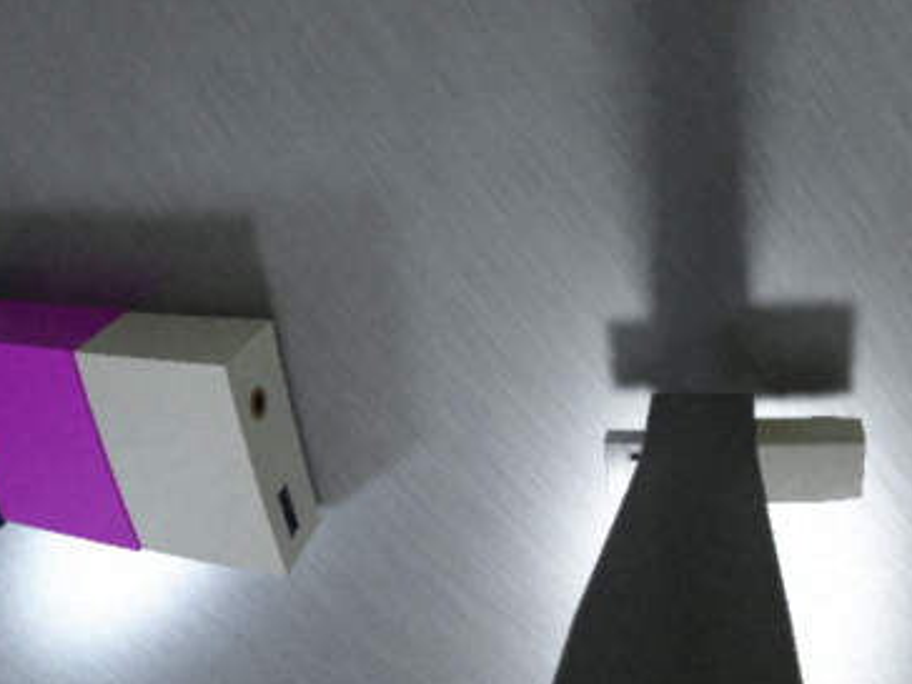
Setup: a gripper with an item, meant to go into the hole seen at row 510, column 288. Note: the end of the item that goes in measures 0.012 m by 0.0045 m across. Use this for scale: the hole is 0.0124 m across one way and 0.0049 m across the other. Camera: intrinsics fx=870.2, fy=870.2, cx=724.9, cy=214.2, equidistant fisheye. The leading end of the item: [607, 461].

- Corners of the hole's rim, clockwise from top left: [286, 481], [299, 526], [291, 539], [277, 494]
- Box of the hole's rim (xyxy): [277, 481, 299, 539]
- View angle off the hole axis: 62 degrees
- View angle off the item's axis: 81 degrees
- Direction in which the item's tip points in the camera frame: [-1.00, 0.02, 0.01]
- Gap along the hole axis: 72.8 mm
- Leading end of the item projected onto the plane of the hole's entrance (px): [266, 440]
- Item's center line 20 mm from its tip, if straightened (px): [713, 463]

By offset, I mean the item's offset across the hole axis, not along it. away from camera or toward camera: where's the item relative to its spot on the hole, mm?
toward camera, 12.1 mm

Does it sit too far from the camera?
No.

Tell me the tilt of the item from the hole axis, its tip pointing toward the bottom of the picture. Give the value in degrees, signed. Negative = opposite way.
1

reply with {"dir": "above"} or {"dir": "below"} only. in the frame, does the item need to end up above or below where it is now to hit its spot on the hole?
{"dir": "below"}

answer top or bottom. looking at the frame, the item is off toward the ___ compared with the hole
top

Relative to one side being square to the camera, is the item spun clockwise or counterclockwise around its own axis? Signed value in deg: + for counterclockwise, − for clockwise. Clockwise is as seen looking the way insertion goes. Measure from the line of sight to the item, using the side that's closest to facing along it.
33
